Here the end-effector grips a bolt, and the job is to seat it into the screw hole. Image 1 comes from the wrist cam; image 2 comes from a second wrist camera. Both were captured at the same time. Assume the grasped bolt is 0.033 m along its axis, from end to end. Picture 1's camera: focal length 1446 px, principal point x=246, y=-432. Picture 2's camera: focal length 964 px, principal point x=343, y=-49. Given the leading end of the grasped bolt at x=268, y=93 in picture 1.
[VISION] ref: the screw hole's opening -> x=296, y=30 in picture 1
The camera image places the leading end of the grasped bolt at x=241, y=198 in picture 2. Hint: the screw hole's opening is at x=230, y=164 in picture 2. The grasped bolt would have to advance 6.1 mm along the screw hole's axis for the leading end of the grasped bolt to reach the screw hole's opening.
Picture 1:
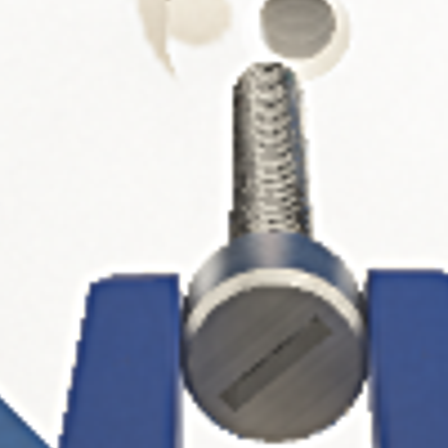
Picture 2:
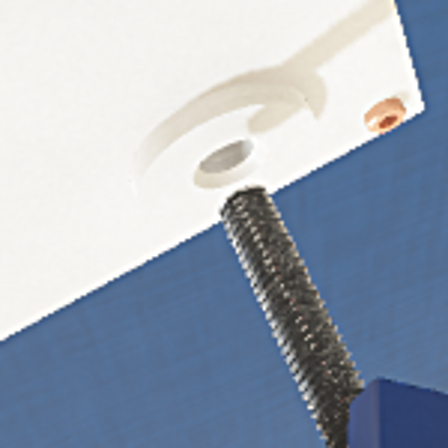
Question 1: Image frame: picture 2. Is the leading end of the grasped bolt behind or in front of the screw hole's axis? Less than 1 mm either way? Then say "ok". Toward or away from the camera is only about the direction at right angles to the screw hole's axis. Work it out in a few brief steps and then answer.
Picture 2: tip at x=241, y=198, screw hole at x=230, y=164
Picture 1: tip at x=268, y=93, screw hole at x=296, y=30
Let g be the gap along the axis, d the offset away from picture 2's camera, and s the offset to the right in picture 2
s ≈ -0.4 mm
In picture 2 it looks 3.8 mm out along the axis: 0.88 g + 0.47 d = 3.8
In picture 1 it looks -2.6 mm across the axis (right is positive): 0.85 d - 0.53 s = -2.6
Solving: g = 6.1 mm, d = -3.3 mm
So: In front
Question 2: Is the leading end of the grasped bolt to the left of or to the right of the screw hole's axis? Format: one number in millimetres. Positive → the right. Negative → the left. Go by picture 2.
-0.4
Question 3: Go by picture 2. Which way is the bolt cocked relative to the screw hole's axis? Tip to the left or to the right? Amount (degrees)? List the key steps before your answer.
Tip at x=241, y=198
20 mm back along its center line: x=323, y=369
If it were straight, that would be at x=317, y=371
The difference has a component of 6.5 px to the right
At about 10.48 px/mm, that's 6.5 / 10.48 = 0.6 mm
Its back end leans asin(0.6 / 20) = 2° that way, so its tip points to the left
So: 2° left
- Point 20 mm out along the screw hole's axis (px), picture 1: x=305, y=166
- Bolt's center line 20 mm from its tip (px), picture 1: x=271, y=238
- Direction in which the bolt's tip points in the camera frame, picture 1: [0.00, -0.13, 0.99]
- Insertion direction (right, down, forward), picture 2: [-0.43, -0.69, 0.58]
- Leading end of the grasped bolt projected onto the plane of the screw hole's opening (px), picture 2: x=221, y=153
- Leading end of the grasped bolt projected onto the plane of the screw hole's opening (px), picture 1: x=267, y=55
